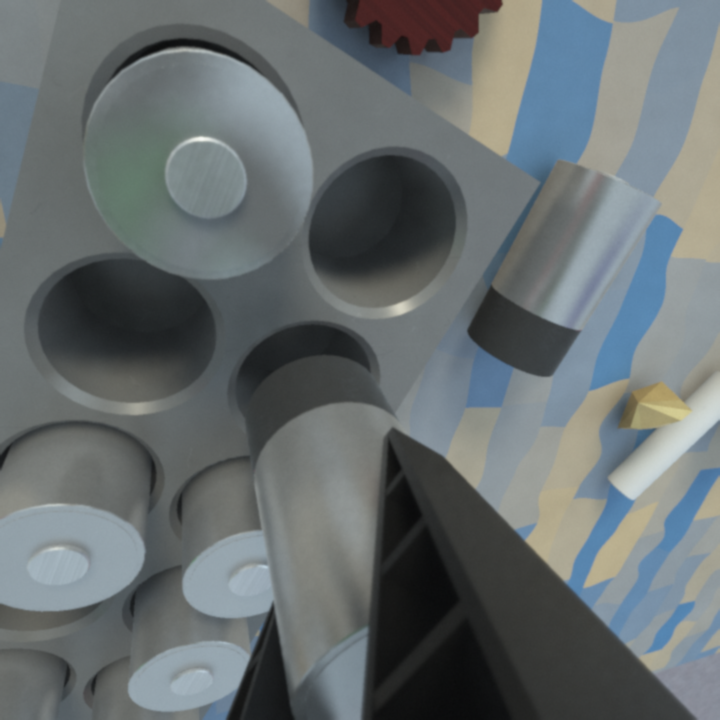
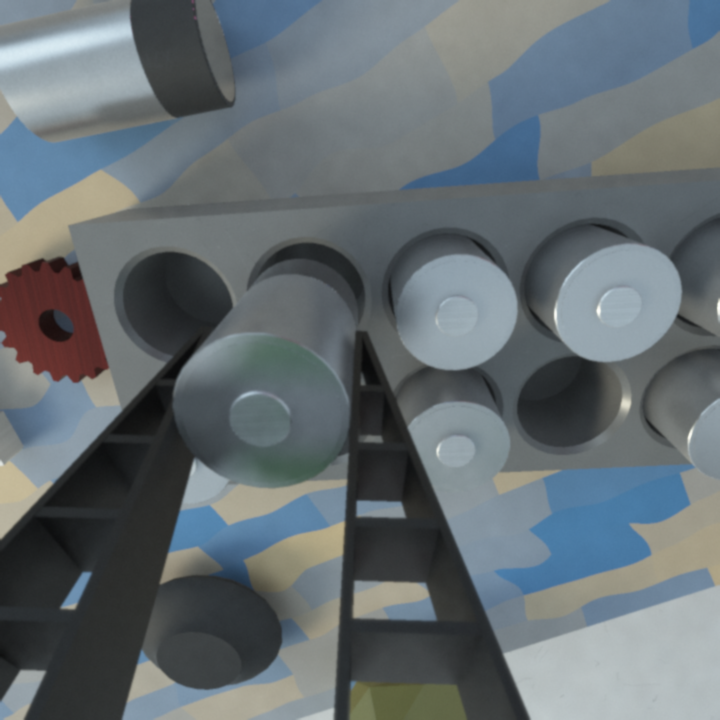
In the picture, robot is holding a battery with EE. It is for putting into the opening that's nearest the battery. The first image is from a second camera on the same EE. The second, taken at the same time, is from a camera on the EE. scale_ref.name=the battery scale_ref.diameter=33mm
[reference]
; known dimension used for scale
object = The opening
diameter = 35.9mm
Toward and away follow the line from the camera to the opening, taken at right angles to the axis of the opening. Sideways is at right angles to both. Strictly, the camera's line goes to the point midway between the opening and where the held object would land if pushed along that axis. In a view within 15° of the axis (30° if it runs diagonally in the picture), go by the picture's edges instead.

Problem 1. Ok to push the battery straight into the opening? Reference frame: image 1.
Yes. It's lined up and straight, so guide it straight in.
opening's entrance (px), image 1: (306, 389)
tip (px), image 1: (315, 414)
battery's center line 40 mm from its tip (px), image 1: (365, 552)
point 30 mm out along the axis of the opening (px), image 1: (335, 470)
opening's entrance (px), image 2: (309, 300)
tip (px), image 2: (302, 314)
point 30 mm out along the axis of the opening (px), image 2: (296, 333)
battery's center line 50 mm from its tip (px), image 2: (272, 390)
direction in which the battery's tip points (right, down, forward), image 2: [0.02, -0.40, 0.92]
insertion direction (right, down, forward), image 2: [0.02, -0.40, 0.92]
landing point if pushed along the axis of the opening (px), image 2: (307, 302)
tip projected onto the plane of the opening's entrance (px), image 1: (305, 387)
